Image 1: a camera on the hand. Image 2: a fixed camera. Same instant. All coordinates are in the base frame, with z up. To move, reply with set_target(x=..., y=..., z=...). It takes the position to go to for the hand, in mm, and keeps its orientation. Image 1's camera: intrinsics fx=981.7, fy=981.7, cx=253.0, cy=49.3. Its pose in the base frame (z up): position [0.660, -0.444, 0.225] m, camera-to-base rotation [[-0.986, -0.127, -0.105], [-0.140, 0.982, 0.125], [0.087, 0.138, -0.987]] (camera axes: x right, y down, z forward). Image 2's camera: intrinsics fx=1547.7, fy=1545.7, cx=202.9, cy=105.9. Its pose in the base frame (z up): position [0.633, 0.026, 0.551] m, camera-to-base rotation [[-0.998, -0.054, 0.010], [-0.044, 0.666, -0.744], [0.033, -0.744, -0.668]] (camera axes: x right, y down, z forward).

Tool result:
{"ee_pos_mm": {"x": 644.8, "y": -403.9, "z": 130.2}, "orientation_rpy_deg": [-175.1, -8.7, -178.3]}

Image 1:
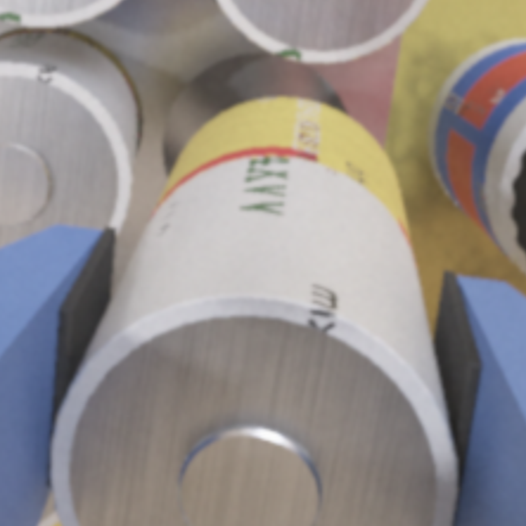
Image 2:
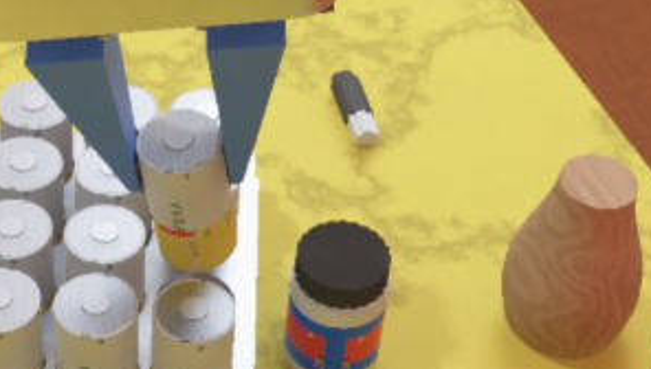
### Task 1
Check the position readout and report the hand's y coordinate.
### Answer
-403.9 mm
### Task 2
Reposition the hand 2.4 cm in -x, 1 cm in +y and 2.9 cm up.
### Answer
set_target(x=620.8, y=-393.9, z=159.2)
